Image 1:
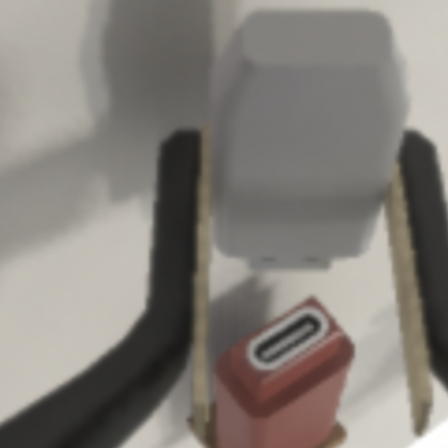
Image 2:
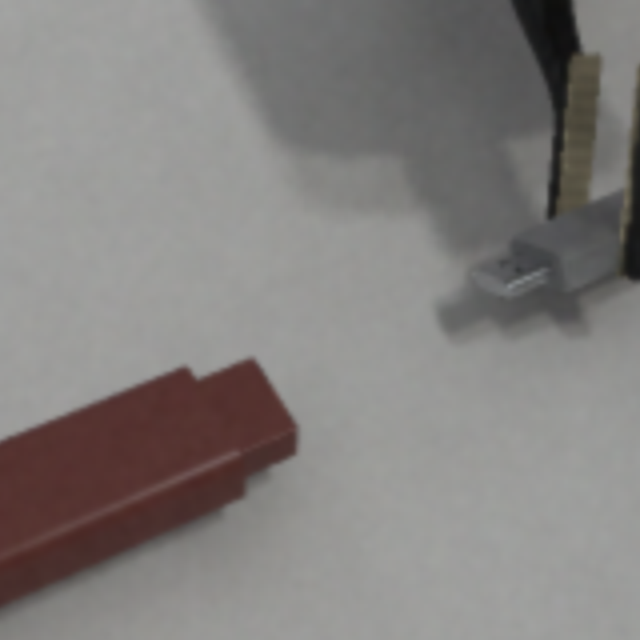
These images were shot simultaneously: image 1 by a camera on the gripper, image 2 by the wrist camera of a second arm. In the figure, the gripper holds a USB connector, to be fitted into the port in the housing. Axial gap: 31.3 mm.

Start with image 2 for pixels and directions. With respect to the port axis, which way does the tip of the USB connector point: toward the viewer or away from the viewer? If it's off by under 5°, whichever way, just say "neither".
neither
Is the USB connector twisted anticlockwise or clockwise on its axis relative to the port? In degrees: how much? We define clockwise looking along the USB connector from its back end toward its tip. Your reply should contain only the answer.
35.3° clockwise
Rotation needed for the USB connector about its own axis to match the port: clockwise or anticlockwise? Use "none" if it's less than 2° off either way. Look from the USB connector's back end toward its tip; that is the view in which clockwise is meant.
anticlockwise
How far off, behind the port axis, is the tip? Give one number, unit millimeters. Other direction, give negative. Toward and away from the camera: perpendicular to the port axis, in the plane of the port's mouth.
0.1
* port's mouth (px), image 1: (287, 338)
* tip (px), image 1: (287, 259)
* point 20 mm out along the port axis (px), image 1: (296, 275)
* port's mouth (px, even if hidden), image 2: (276, 404)
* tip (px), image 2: (490, 285)
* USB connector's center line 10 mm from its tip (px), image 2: (556, 256)
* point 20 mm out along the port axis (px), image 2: (422, 342)
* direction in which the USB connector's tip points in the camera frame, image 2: [-0.86, 0.38, -0.33]
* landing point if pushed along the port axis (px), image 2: (265, 379)
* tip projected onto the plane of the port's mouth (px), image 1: (276, 362)
